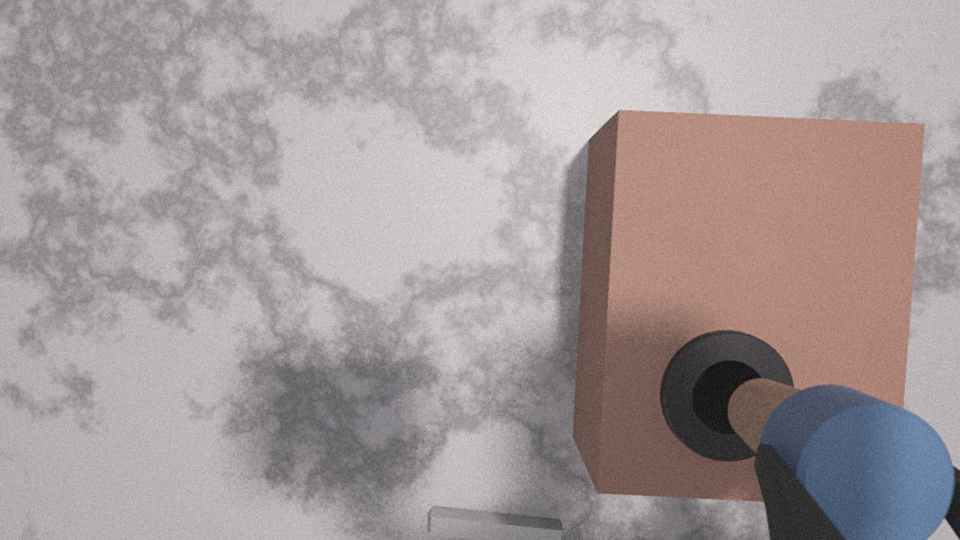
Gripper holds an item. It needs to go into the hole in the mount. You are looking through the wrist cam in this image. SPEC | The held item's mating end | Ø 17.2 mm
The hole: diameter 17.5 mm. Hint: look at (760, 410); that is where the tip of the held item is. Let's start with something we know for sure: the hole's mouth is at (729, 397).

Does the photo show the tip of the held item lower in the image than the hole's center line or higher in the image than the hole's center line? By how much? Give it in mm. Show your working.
Tip at (760, 410), hole at (729, 397)
Gap along the axis ≈ 11.3 mm
Pushed straight in, it lands at (741, 398)
Its miss has a component of 1.3 px down in the image
Scale that way ≈ 4.23 px/mm
Offset = 1.3 / 4.23 = 0.3 mm
So: Lower, 0.3 mm
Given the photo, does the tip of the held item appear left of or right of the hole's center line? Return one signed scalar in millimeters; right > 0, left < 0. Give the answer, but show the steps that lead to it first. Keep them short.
Tip at (760, 410), hole at (729, 397)
Gap along the axis ≈ 11.3 mm
Pushed straight in, it lands at (741, 398)
Its miss has a component of 11.5 px right
Scale that way ≈ 4.29 px/mm
Offset = 11.5 / 4.29 = 2.7 mm
So: 2.7
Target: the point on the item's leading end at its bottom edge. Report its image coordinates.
(759, 442)
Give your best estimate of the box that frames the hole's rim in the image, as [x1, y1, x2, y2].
[692, 360, 766, 434]
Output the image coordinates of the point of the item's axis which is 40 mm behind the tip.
(860, 472)
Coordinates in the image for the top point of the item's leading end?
(760, 378)
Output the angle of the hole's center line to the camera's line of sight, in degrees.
23 degrees
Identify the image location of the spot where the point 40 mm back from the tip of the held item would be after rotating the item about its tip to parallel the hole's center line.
(861, 473)
